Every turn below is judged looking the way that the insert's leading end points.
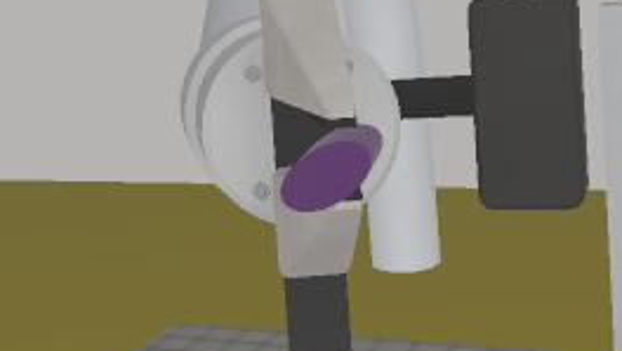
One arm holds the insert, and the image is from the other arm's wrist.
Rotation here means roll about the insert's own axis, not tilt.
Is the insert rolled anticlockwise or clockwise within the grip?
Clockwise
